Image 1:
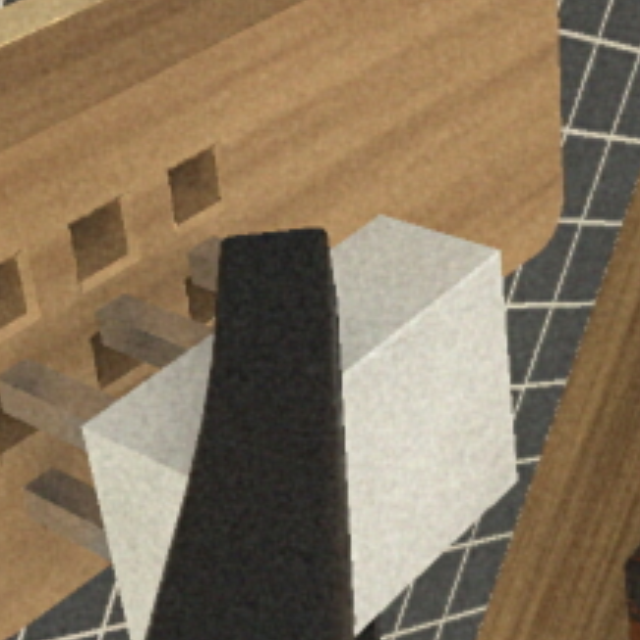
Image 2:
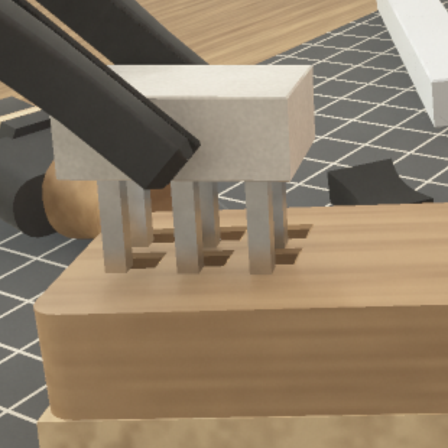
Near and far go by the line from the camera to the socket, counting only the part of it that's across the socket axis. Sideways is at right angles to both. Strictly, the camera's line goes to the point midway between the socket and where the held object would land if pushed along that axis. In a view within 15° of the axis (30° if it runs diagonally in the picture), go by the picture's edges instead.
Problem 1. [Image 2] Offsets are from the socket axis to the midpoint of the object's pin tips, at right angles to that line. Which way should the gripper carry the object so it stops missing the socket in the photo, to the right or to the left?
It should carry it to the right.
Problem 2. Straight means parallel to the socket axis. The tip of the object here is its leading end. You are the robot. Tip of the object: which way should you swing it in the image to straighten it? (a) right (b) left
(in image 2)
a
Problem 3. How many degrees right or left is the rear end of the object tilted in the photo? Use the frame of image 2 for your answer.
2.8° right.
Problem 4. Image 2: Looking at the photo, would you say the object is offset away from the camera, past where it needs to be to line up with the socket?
No
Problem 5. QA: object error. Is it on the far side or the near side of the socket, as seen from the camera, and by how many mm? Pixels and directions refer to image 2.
Near side, 6.7 mm
